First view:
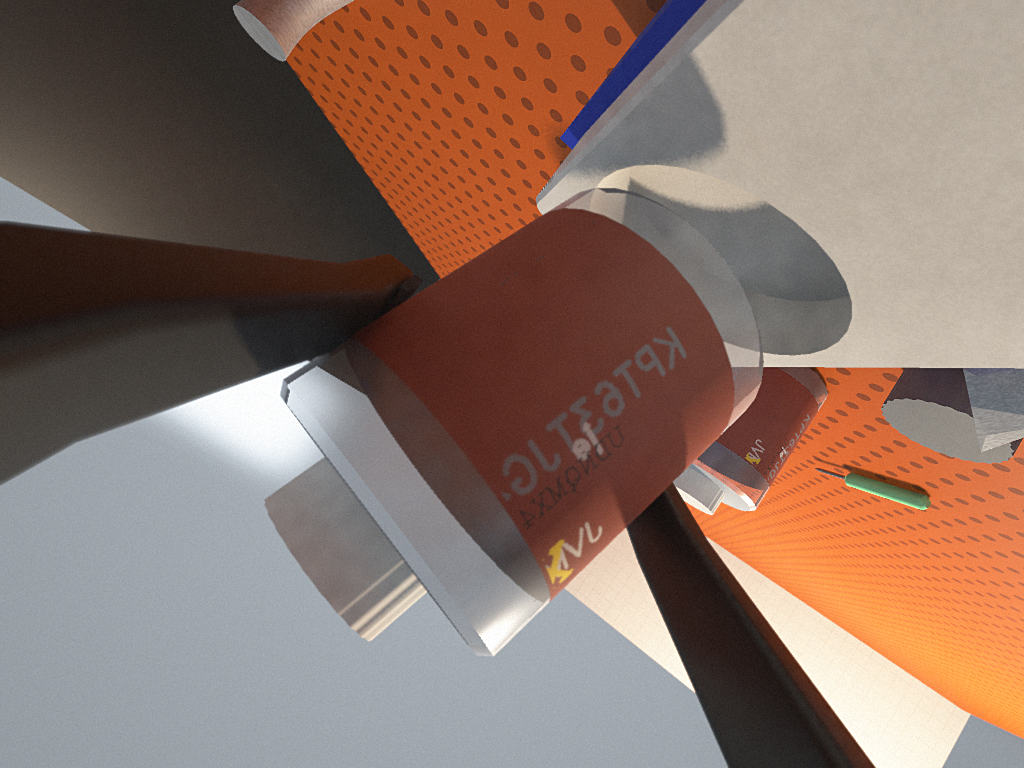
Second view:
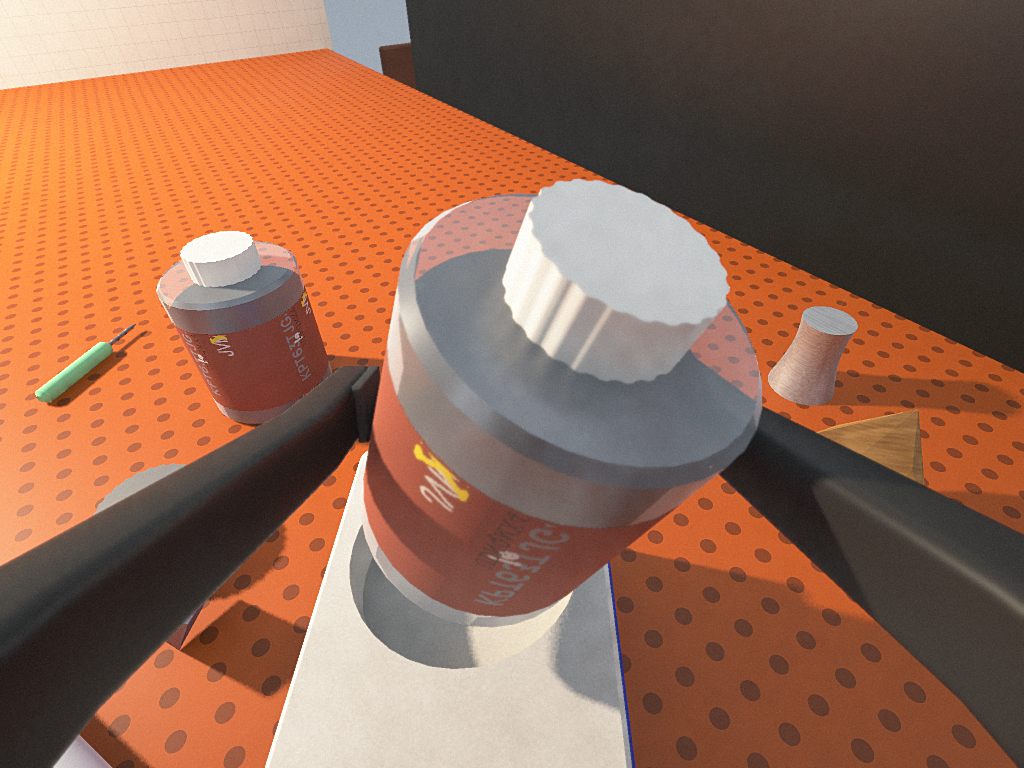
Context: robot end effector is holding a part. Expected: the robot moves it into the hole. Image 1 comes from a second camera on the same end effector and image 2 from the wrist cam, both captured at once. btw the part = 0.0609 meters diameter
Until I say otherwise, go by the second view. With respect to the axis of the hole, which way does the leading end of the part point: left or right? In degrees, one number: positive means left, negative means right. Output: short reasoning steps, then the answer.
Leading end at (481, 503)
50 mm back along its center line: (546, 391)
If it were straight, that would be at (466, 352)
The difference has a component of 72.2 px right
At about 5.15 px/mm, that's 72.2 / 5.15 = 14.0 mm
Its tail end leans asin(14.0 / 50) = 16° that way, so its leading end points left
=> +16
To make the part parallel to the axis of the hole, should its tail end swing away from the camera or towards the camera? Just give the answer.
away
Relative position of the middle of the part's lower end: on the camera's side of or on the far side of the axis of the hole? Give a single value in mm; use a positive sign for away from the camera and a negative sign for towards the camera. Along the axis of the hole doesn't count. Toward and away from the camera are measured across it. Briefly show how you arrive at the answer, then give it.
The second view: leading end at (481, 503), hole at (465, 547)
The first view: leading end at (644, 312), hole at (704, 271)
Let g be the gap along the axis, d the offset away from the second view's camera, and s the offset to the right in the second view
s ≈ 5.5 mm
In the second view it looks 10.0 mm out along the axis: 0.52 g + 0.85 d - 0.03 s = 10.0
In the first view it looks 14.2 mm out along the axis: 0.88 g + 0.46 d - 0.1 s = 14.2
Solving: g = 15.5 mm, d = 2.5 mm
=> +2.5
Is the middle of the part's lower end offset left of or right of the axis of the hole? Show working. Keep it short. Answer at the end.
Leading end at (481, 503), hole at (465, 547)
Gap along the axis ≈ 15.5 mm
Pushed straight in, it lands at (484, 536)
Its miss has a component of 20.1 px right
Scale that way ≈ 3.63 px/mm
Offset = 20.1 / 3.63 = 5.5 mm
=> right
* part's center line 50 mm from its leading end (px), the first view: (474, 446)
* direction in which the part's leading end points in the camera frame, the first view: [0.75, -0.57, 0.34]
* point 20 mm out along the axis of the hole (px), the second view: (459, 504)
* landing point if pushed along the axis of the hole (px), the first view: (680, 260)
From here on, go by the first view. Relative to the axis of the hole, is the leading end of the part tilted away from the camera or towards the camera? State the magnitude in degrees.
away, 15°
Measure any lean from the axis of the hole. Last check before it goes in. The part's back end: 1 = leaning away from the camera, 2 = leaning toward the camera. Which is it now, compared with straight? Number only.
2
